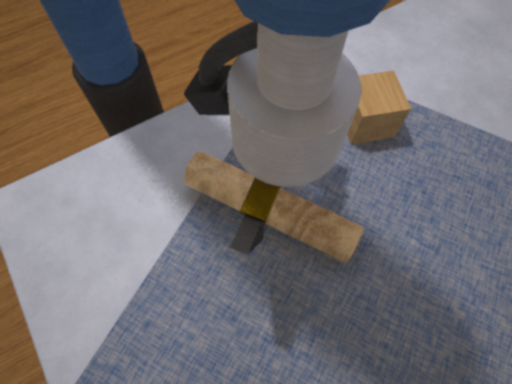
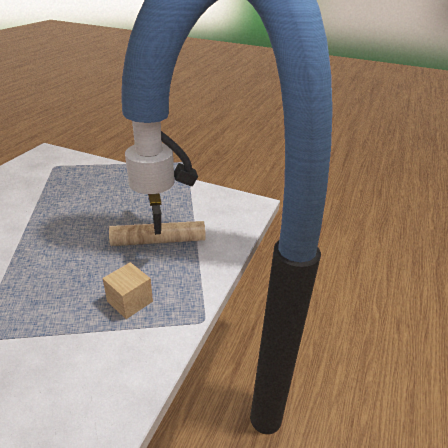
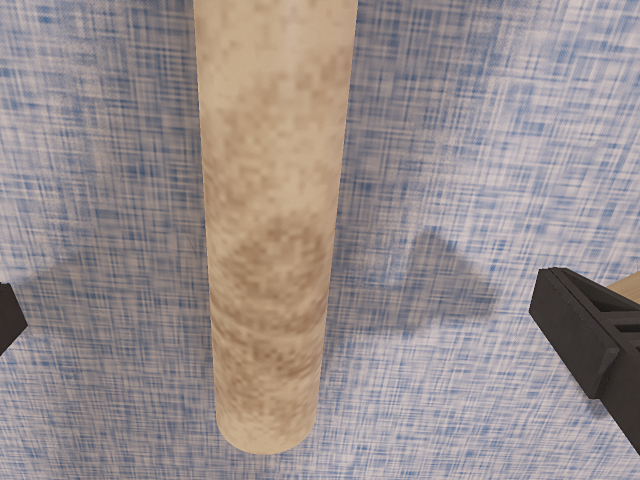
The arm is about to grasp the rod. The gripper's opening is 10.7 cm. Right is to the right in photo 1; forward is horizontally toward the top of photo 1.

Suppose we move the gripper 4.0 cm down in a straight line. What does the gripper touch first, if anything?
Nothing
